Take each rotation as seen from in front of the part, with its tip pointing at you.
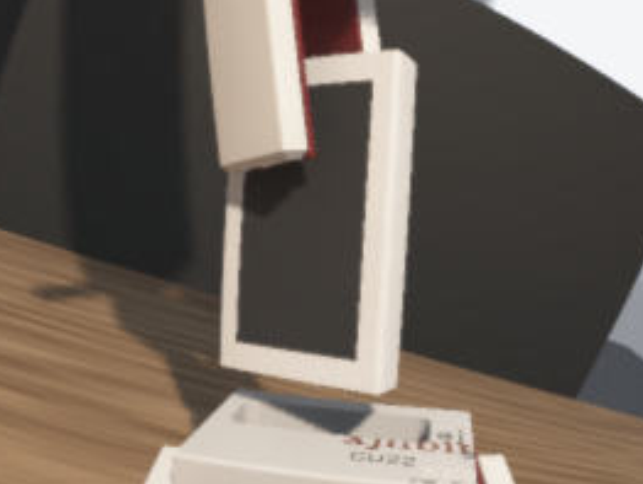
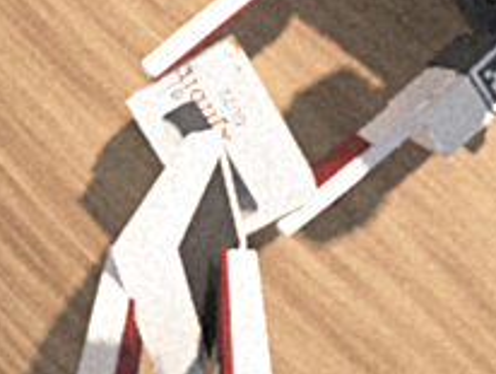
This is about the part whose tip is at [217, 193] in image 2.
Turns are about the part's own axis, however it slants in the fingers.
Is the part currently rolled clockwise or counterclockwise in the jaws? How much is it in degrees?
Clockwise, 15 degrees
